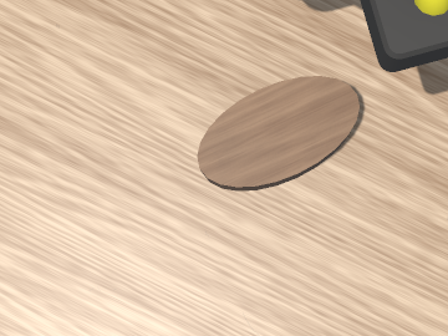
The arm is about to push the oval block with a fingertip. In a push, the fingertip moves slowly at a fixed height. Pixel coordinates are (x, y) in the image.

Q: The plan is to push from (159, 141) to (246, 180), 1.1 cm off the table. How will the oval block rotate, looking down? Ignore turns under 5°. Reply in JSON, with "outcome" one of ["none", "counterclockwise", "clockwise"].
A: {"outcome": "counterclockwise"}
